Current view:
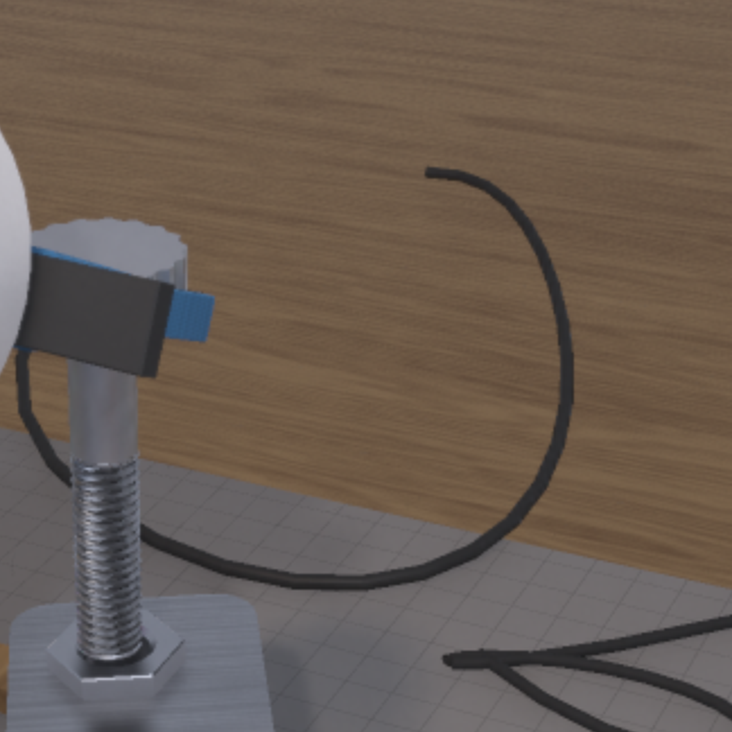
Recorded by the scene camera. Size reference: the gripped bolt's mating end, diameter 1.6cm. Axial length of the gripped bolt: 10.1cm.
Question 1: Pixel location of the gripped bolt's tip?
(109, 644)
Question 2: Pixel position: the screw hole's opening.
(115, 643)
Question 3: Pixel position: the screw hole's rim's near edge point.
(117, 663)
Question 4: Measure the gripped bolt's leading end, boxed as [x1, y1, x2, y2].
[79, 628, 139, 660]
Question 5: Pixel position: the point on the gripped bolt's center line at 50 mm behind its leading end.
(104, 458)
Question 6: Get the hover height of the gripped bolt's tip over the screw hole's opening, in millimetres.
1.6 mm
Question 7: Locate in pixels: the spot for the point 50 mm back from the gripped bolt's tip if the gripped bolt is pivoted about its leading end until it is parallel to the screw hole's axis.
(96, 461)
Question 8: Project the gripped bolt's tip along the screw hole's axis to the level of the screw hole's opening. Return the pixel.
(110, 649)
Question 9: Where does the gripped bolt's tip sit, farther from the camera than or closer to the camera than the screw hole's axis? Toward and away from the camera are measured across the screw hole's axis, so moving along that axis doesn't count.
Closer
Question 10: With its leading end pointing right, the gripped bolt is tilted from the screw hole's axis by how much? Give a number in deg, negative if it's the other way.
-2
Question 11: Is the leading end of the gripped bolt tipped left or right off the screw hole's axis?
Left
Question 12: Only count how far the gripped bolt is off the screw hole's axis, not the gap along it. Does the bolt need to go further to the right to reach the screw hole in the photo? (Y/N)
Y
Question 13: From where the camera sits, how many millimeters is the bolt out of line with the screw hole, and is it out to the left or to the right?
1.4 mm, to the left
